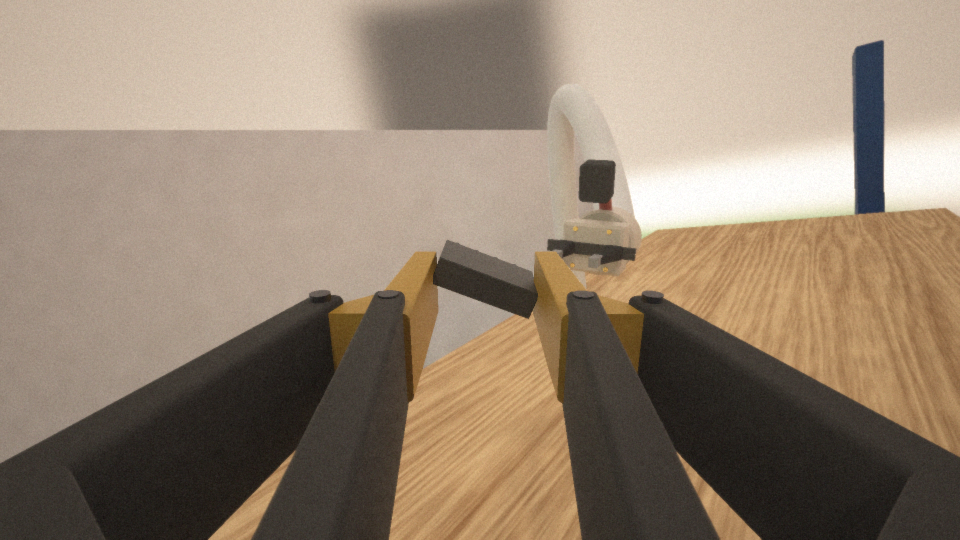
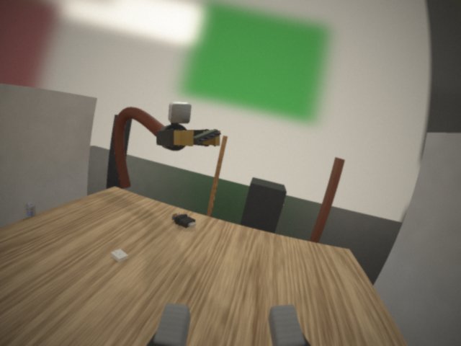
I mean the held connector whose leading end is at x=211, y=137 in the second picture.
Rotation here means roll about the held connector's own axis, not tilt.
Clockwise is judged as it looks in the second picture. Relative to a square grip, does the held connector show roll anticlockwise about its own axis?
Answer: yes
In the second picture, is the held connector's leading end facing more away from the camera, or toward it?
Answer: toward
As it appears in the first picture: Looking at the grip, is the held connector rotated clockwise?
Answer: yes
